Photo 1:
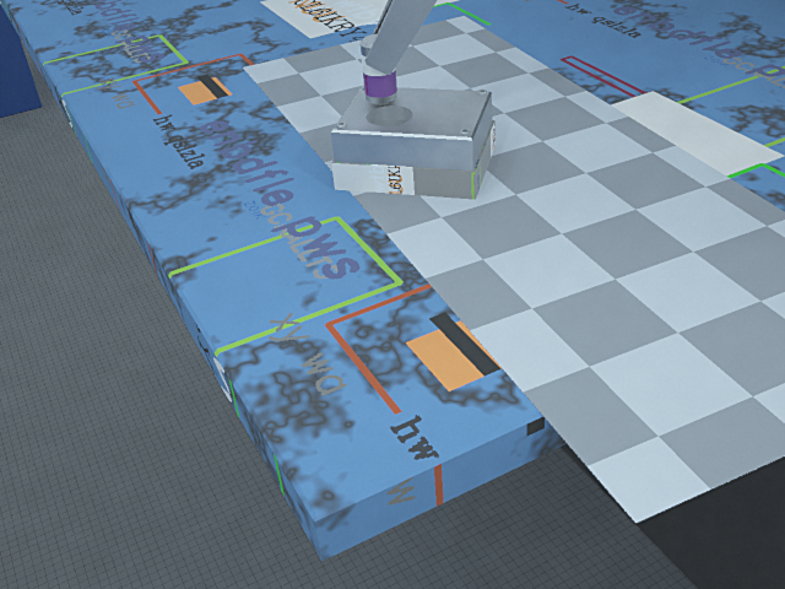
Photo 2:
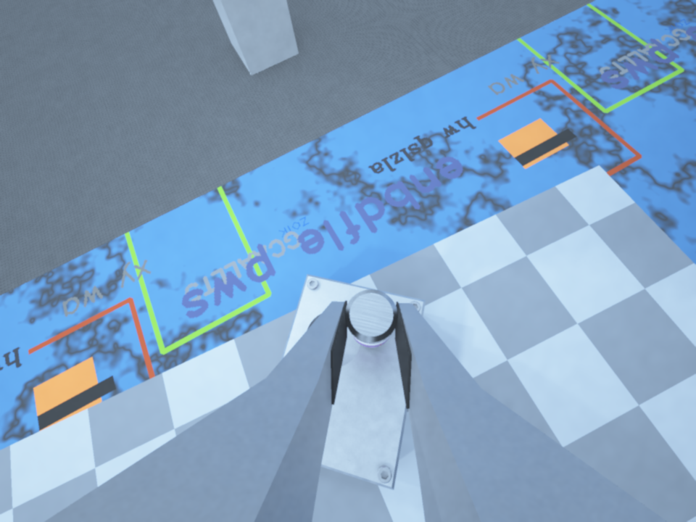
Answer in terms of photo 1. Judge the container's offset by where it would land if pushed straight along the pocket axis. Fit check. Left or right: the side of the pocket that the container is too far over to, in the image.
Left
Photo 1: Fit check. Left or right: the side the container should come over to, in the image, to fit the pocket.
Right
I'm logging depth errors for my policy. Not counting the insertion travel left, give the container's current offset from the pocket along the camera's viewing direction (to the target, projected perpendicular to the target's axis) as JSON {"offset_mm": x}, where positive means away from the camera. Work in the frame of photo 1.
{"offset_mm": 20.5}
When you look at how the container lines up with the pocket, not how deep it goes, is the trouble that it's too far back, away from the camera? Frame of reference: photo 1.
Yes
